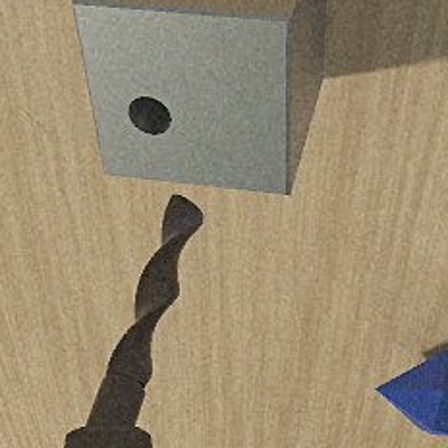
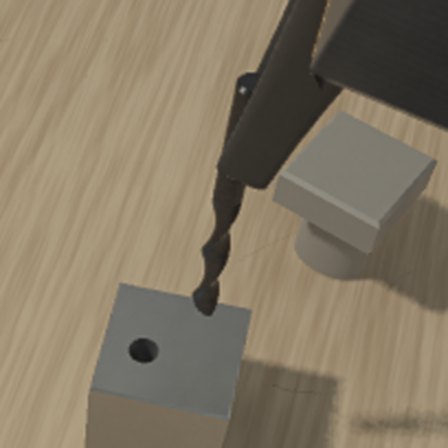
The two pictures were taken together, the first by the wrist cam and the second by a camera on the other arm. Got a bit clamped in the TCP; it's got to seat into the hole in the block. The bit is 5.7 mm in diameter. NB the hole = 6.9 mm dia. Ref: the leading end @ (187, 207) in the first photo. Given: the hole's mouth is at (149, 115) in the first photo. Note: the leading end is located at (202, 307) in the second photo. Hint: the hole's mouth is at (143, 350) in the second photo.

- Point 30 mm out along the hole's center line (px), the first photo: (92, 253)
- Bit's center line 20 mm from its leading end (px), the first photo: (151, 309)
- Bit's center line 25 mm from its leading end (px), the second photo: (221, 226)
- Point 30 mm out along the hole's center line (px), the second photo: (156, 265)
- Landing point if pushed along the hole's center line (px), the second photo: (191, 359)
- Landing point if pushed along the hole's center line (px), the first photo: (218, 120)

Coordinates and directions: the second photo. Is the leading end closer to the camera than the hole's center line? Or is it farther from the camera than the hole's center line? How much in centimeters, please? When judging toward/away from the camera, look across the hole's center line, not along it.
0.02 cm closer

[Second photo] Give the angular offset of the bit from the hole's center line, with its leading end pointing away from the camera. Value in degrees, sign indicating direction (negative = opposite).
-1

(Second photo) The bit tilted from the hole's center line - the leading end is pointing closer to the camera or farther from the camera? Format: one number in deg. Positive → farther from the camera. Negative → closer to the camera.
-1

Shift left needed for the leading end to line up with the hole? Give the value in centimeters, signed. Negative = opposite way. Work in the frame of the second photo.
1.09
